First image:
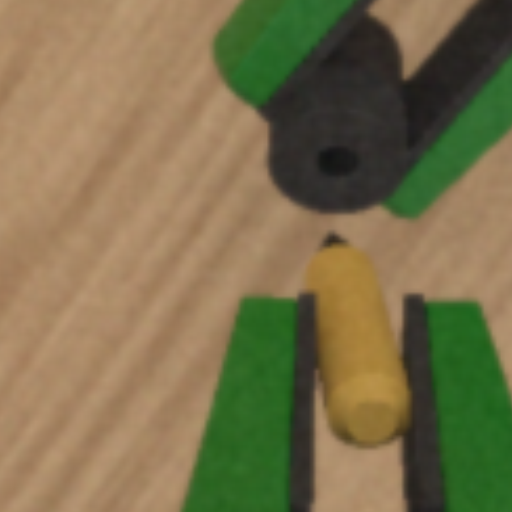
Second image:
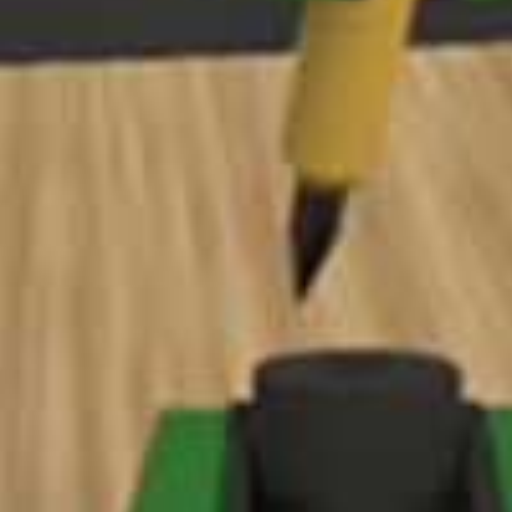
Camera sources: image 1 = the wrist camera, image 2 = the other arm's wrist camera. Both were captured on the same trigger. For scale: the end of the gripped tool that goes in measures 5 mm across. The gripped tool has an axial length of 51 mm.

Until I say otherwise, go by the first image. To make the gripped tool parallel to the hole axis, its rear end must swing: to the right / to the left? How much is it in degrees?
left, 5 deg
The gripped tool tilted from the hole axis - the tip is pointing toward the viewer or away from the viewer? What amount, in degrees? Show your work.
If it were straight, the gripped tool would be seen about 43° from end-on
It's seen about 23° from end-on
Its rear end leans 43 - 23 = 20° toward the viewer, so its tip points away from the viewer
Answer: away, 20 deg
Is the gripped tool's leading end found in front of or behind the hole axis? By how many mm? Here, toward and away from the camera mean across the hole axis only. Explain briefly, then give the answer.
The first image: tip at (330, 233), hole at (337, 164)
The second image: tip at (299, 303), hole at (356, 366)
Let g be the gap along the axis, d the offset away from the first image's camera, and s the offset to the right in the first image
s ≈ -0.8 mm
In the first image it looks 9.3 mm out along the axis: 0.64 g + 0.77 d = 9.3
In the second image it looks 5.9 mm out along the axis: 0.98 g + 0.13 d - 0.14 s = 5.9
Solving: g = 4.8 mm, d = 8.1 mm
Answer: behind, 8.1 mm
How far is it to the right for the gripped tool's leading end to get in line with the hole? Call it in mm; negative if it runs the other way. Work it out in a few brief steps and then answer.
Tip at (330, 233), hole at (337, 164)
Gap along the axis ≈ 4.8 mm
Pushed straight in, it lands at (330, 209)
Its miss has a component of 6.1 px to the left
Scale that way ≈ 7.4 px/mm
Offset = 6.1 / 7.4 = 0.8 mm
Answer: 0.8
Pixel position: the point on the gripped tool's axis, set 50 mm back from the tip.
(371, 419)
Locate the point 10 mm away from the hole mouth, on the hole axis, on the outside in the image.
(337, 214)
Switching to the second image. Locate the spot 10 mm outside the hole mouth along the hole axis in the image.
(356, 256)
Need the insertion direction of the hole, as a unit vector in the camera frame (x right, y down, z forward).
[0.00, 1.00, -0.09]
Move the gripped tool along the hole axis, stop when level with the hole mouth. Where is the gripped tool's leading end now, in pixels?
(299, 353)
